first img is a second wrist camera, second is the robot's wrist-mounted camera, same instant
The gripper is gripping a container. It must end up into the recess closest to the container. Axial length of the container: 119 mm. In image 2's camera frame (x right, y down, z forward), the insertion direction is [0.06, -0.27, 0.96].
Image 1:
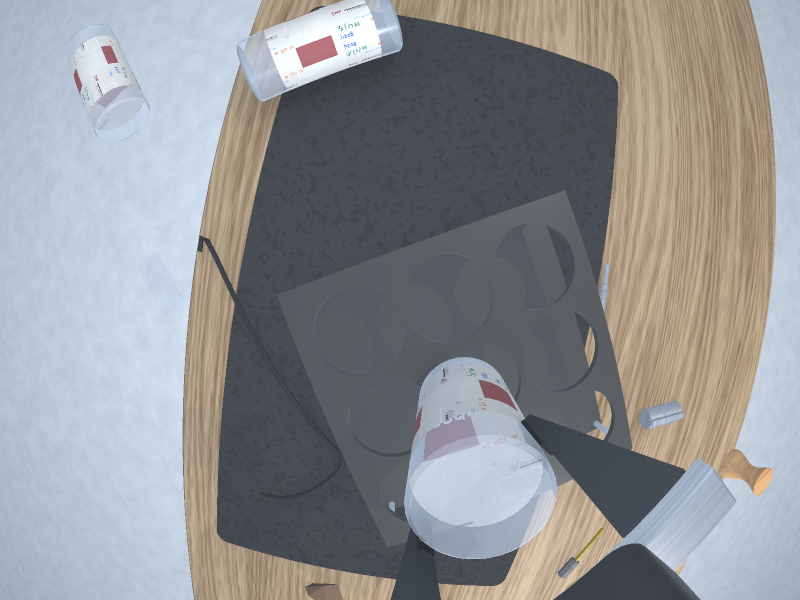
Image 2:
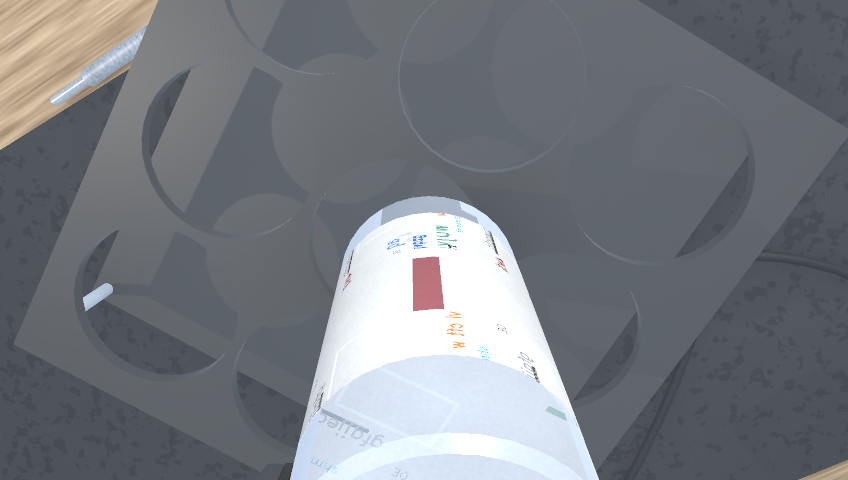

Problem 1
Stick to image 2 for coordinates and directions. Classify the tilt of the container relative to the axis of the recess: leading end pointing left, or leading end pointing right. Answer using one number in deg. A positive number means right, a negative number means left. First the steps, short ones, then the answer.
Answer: Leading end at (428, 277)
50 mm back along its center line: (433, 359)
If it were straight, that would be at (417, 344)
The difference has a component of 19.7 px right
At about 4.11 px/mm, that's 19.7 / 4.11 = 4.8 mm
Its back end leans asin(4.8 / 50) = 6° that way, so its leading end points left
So: -6

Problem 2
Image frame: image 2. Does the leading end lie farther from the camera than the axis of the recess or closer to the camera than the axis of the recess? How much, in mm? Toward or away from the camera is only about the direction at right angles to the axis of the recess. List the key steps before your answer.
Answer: Image 2: leading end at (428, 277), recess at (395, 245)
Image 1: leading end at (463, 398), recess at (479, 386)
Let g be the gap along the axis, d the offset away from image 2's camera, and s the offset to the right in image 2
s ≈ 12.9 mm
In image 2 it looks 5.9 mm out along the axis: 0.3 g + 0.95 d - 0.09 s = 5.9
In image 1 it looks 0.0 mm out along the axis: 0.36 g - 0.93 d - 0.03 s = 0.0
Solving: g = 11.2 mm, d = 3.9 mm
So: farther, 3.9 mm

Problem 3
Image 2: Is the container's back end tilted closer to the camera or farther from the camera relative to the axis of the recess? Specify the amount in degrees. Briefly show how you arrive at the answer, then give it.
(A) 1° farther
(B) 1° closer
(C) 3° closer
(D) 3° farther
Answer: Leading end at (428, 277)
50 mm back along its center line: (433, 359)
If it were straight, that would be at (417, 344)
The difference has a component of 10.9 px farther from the camera
At about 3.77 px/mm, that's 10.9 / 3.77 = 2.9 mm
Its back end leans asin(2.9 / 50) = 3° that way, so its leading end points closer to the camera
So: D

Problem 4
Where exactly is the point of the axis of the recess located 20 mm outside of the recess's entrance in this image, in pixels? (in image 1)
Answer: (486, 395)

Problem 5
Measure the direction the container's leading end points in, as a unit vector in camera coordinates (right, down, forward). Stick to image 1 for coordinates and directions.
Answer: [0.10, -0.05, 0.99]

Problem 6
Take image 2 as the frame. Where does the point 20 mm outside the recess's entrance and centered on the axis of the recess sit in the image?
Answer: (388, 264)

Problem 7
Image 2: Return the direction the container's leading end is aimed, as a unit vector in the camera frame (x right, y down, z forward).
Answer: [-0.02, -0.35, 0.94]

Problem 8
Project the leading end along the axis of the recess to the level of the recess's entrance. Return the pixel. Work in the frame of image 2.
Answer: (430, 266)

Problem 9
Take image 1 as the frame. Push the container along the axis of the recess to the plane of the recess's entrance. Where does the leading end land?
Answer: (460, 393)

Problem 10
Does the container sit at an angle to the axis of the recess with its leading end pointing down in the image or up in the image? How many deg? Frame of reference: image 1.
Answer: 0°

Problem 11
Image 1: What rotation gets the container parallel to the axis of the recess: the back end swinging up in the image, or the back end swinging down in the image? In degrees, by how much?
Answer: 0°

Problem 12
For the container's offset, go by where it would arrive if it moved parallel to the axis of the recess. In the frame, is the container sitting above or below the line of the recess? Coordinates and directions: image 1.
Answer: Below

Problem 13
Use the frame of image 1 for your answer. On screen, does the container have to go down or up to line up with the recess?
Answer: Up
